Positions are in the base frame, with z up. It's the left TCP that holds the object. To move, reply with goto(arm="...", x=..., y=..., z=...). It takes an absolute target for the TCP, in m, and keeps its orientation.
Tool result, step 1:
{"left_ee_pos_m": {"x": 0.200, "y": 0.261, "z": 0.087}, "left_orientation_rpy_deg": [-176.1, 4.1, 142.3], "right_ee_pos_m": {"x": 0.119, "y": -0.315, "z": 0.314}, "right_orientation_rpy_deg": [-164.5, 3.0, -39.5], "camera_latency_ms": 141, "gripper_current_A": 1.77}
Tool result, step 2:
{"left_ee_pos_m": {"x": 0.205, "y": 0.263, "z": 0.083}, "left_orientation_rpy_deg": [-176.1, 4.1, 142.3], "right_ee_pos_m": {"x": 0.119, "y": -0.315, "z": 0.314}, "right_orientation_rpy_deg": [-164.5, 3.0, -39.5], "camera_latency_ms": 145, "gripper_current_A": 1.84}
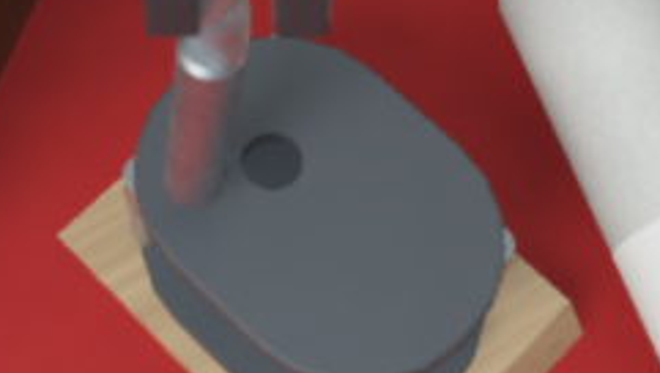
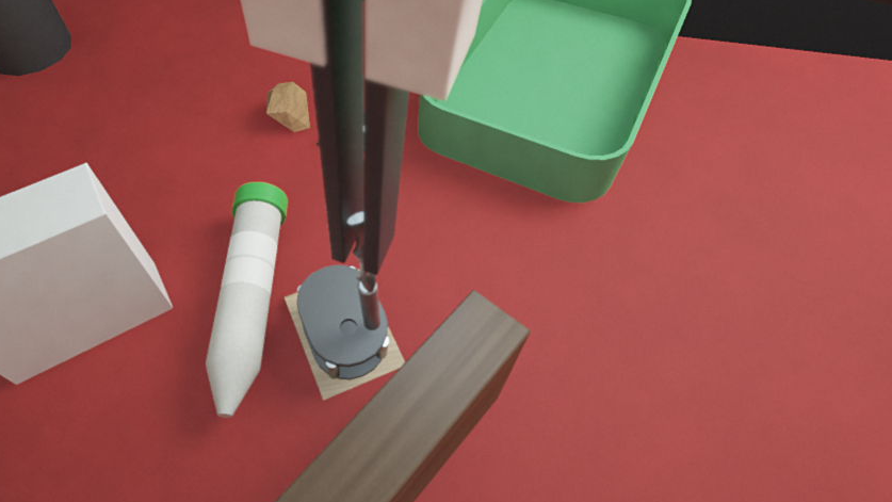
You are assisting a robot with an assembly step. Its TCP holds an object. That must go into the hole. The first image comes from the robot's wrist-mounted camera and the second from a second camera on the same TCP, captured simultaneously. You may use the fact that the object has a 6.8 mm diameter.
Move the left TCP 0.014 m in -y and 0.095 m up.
goto(arm="left", x=0.205, y=0.249, z=0.178)
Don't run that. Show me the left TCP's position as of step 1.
{"x": 0.200, "y": 0.261, "z": 0.087}
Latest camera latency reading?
145 ms
